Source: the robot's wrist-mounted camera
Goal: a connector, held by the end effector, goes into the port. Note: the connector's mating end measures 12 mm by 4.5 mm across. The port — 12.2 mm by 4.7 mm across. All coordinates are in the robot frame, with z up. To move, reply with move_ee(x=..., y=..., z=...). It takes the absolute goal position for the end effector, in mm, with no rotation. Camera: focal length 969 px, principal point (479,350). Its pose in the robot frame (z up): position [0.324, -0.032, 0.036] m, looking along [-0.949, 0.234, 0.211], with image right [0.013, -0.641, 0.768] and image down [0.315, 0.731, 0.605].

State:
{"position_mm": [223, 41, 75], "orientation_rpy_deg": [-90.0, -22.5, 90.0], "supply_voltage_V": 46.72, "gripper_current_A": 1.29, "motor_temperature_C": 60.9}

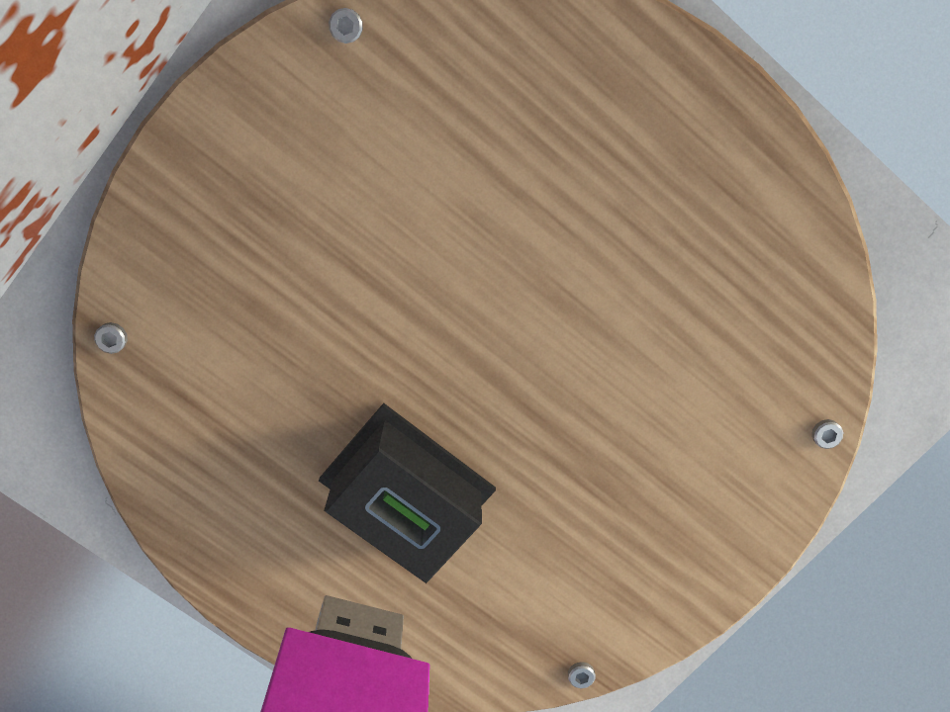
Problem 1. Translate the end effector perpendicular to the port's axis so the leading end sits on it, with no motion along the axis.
move_ee(x=223, y=39, z=79)
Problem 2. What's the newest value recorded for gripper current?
1.29 A
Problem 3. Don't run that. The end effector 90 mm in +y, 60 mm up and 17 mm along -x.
move_ee(x=206, y=131, z=135)
